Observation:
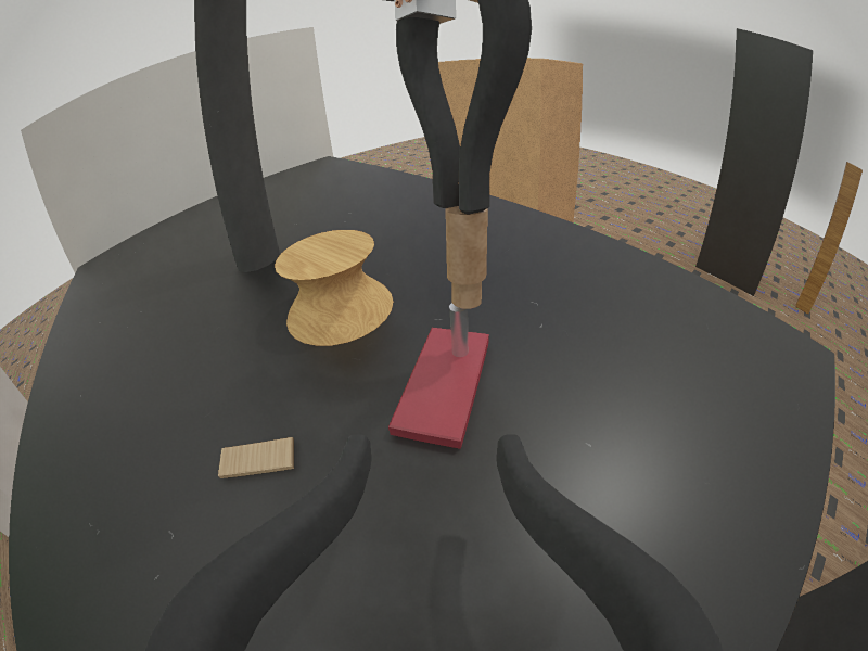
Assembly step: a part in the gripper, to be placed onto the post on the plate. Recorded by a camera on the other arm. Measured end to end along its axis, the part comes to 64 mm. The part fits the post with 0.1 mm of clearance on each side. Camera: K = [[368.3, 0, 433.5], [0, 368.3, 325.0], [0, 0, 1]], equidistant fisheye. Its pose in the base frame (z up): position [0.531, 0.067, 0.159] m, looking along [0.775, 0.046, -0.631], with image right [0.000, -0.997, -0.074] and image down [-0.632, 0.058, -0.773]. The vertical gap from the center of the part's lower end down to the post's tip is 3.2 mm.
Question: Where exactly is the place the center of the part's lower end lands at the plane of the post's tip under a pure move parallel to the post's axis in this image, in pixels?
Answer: (466, 307)
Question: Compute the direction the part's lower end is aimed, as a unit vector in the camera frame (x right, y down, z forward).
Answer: [0.04, 0.86, 0.51]
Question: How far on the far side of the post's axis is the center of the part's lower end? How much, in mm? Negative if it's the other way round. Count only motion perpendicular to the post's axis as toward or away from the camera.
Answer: -0.6
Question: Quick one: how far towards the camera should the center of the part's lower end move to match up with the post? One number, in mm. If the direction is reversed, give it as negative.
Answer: -0.6
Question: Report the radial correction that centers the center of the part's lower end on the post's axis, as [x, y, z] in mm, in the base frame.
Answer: [0.8, 4.4, 0.0]
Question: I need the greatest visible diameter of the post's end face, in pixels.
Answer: 18 px
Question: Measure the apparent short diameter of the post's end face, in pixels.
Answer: 11 px
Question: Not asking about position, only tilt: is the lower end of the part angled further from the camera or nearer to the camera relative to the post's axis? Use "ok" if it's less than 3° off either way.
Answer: Nearer
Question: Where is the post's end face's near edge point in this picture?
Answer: (458, 312)
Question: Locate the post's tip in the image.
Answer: (458, 306)
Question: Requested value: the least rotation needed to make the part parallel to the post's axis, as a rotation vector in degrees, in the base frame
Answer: [-2, -8, 0]
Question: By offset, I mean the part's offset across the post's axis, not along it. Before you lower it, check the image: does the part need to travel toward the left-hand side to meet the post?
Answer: Yes
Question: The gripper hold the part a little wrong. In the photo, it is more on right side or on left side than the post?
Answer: Right side
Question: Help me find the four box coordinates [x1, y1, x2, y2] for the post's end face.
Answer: [449, 301, 467, 312]
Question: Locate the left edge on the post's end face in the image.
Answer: (449, 306)
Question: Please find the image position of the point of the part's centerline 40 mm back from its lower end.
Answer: (466, 228)
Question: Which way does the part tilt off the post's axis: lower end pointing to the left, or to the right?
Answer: Left
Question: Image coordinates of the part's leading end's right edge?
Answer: (481, 302)
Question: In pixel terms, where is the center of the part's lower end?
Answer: (466, 302)
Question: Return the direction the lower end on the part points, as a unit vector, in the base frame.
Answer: [-0.14, 0.04, -0.99]
